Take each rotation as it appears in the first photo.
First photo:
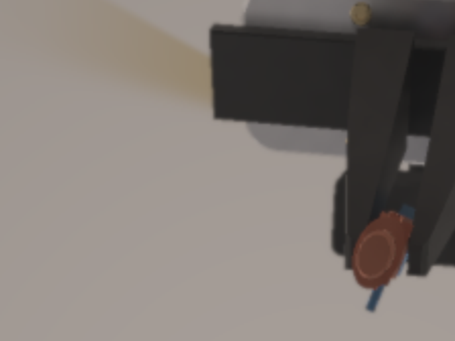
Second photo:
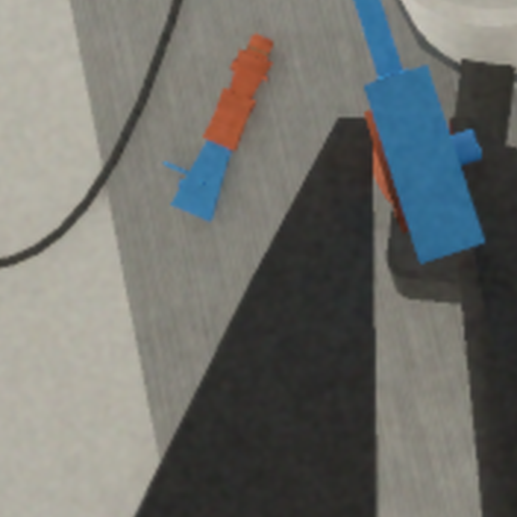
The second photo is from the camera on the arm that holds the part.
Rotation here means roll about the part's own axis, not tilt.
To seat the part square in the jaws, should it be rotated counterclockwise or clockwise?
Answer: counterclockwise
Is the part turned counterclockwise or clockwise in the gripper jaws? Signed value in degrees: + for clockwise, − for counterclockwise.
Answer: 18
